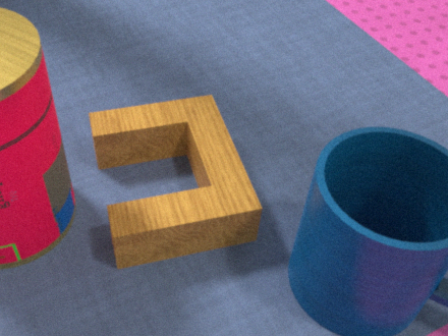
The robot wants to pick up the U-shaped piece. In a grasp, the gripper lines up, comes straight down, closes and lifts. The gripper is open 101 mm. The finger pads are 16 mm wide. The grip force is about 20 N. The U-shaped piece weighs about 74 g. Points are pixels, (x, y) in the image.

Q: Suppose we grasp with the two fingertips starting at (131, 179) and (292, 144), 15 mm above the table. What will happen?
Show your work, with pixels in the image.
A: Way in: clear.
The fingers overlap it by 13 mm from their tips.
Width at the pads: 21 mm
Once gripped, the pads press on it head-on.
Weight: about 74 g
Center of mass: (180, 172), 21 mm horizontally from the middle of where it's gripped
The pads can hold that.
Answer: It's held firmly, and lifts cleanly.
